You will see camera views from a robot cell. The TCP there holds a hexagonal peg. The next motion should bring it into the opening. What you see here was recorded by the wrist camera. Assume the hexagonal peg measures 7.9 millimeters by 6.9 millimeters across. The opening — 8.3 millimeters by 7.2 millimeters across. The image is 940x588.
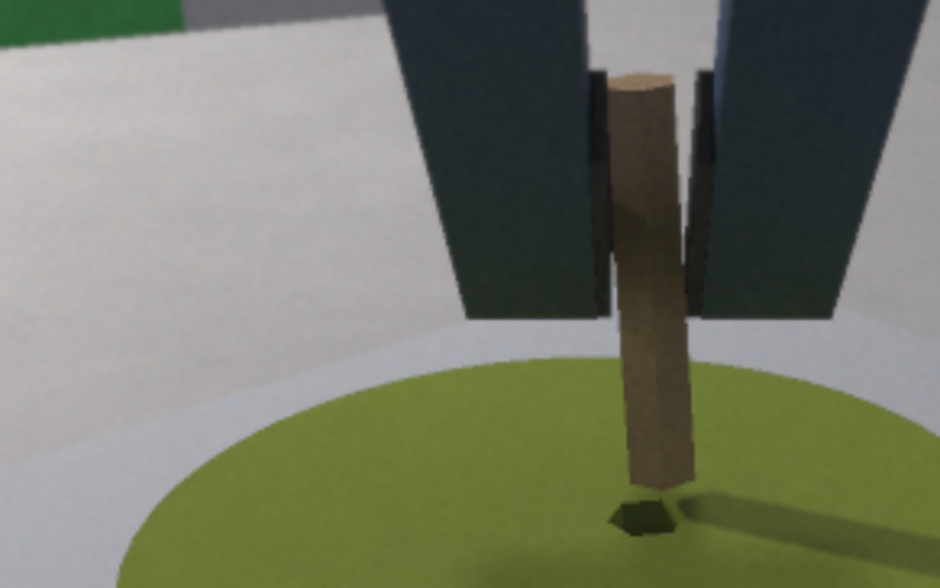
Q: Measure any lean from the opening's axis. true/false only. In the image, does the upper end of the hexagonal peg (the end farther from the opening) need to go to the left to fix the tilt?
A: false
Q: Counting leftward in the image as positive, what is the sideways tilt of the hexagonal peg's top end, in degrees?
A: 2°
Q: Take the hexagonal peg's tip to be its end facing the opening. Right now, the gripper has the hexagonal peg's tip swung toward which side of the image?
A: Right
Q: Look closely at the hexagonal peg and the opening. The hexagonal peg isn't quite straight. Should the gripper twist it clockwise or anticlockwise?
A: clockwise
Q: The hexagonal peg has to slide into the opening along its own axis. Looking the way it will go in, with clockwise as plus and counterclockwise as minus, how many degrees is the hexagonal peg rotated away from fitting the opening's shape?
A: -22°
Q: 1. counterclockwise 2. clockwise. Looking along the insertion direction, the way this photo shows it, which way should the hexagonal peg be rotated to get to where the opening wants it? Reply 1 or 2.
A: 2
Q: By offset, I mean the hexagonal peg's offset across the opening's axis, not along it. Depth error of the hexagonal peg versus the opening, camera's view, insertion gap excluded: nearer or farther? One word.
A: farther
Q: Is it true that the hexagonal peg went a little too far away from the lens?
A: Yes
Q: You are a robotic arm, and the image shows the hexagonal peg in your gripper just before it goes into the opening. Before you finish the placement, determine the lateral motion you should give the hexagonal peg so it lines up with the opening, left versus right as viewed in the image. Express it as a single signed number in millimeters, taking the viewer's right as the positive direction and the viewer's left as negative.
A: -2 mm
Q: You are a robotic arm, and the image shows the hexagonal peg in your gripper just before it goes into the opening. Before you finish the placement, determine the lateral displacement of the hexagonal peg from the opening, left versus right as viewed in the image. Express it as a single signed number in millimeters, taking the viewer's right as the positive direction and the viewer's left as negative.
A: +2 mm
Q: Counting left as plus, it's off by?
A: -2 mm
